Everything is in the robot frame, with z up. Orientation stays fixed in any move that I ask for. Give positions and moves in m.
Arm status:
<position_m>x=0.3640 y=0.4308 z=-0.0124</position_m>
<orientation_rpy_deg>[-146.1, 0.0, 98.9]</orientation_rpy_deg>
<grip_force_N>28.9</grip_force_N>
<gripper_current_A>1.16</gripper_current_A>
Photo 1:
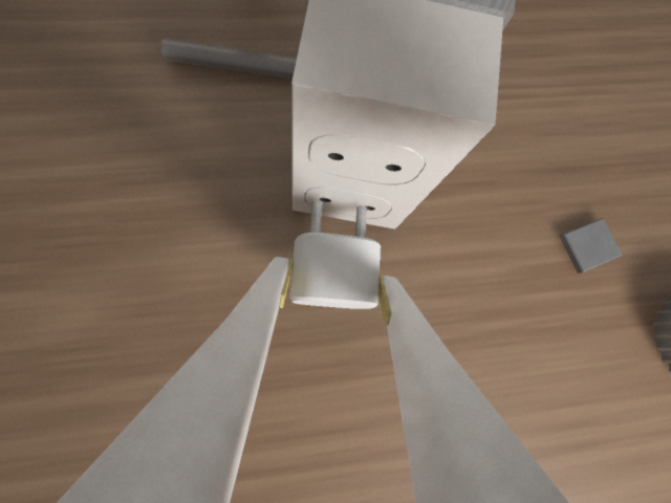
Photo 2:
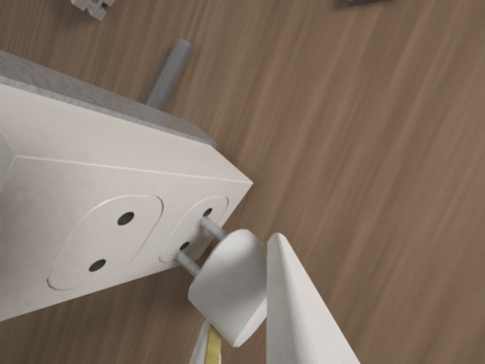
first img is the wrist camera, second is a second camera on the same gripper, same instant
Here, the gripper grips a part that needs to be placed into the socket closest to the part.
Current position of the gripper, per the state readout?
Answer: x=0.3640 y=0.4308 z=-0.0124
